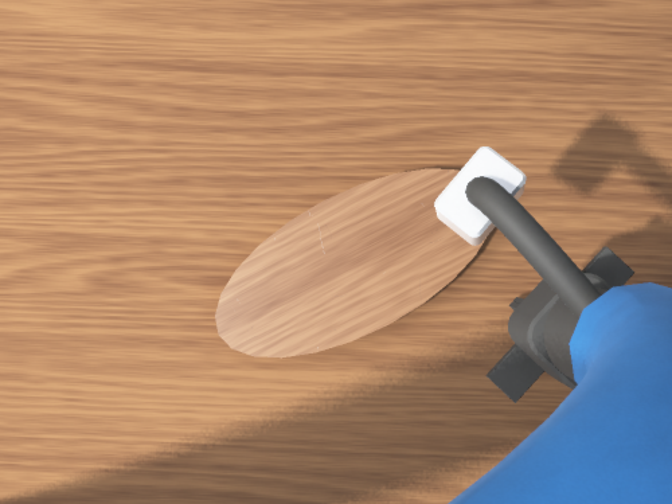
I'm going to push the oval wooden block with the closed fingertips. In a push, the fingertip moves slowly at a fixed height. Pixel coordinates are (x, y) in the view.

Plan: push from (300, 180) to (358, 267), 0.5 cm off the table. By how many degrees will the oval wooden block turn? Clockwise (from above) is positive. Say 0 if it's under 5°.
0

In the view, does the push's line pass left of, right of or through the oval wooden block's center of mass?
Through it

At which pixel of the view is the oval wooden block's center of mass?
(355, 262)
